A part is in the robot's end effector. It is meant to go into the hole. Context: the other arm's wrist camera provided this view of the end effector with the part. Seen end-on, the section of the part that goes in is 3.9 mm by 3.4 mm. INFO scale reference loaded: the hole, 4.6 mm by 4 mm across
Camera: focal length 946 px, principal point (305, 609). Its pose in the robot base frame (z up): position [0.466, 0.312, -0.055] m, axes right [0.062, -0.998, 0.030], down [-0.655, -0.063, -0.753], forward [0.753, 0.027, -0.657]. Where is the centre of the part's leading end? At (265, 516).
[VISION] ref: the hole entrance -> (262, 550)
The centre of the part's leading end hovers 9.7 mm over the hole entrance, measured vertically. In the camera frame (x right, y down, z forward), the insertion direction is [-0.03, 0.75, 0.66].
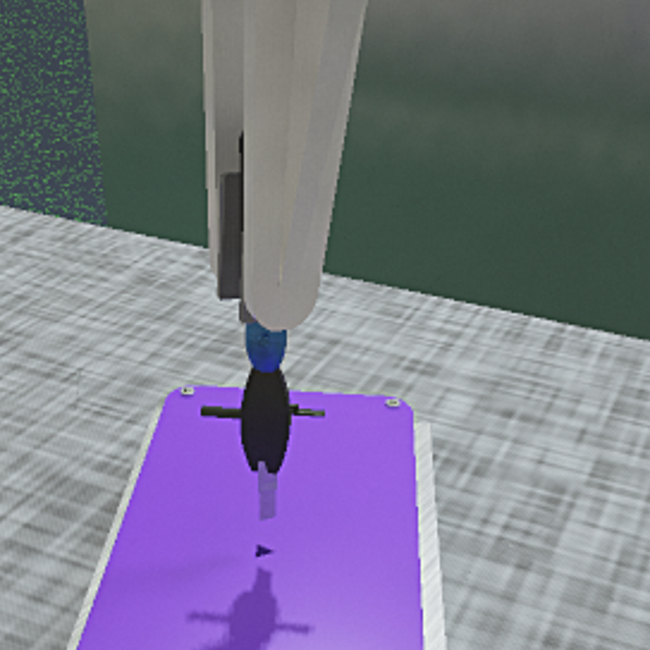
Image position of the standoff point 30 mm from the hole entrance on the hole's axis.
(262, 428)
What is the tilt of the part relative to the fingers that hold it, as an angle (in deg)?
4
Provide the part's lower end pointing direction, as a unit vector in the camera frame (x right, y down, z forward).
[-0.03, 0.75, 0.66]
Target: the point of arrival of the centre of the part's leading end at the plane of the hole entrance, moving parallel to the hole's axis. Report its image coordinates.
(265, 553)
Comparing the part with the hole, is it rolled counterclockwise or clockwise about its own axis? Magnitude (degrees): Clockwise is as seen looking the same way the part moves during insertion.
Can't tell exactly from this view: somewhere between 25° clockwise and 25° counterclockwise. A closer look or another angle would help.
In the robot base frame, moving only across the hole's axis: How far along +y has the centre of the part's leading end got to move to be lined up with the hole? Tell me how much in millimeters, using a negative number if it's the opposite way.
1
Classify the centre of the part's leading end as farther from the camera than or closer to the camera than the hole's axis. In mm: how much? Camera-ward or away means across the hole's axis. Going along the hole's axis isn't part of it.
1 mm closer
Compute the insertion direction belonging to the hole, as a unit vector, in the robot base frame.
[0.00, 0.00, -1.00]
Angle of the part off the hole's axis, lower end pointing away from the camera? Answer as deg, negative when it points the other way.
0
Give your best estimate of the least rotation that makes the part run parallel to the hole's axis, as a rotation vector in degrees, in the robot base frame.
[0, 0, 0]
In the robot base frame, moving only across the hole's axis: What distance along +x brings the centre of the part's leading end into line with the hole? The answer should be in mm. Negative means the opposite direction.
1
